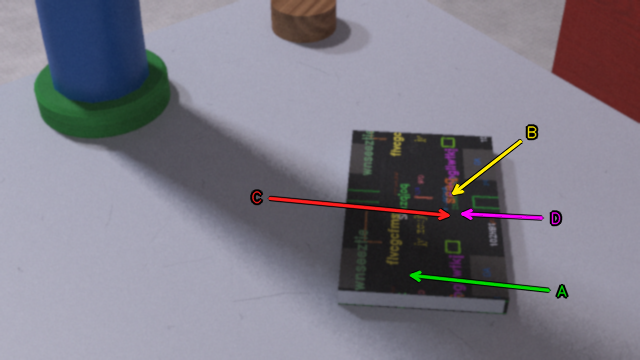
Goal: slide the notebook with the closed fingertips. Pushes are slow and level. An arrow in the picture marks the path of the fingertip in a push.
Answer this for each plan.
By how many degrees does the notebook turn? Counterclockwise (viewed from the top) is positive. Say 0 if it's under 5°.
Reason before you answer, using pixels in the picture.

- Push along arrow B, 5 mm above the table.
Center of mass: (421, 212)
Path: (520, 141) to (453, 193)
Looking along the push, its line passes 2 mm left of the center of mass.
The fingertip meets that side 51° from head-on, so it slides along it, and the force ends up right of the center of mass.
That turns it counterclockwise.
Answer: 17
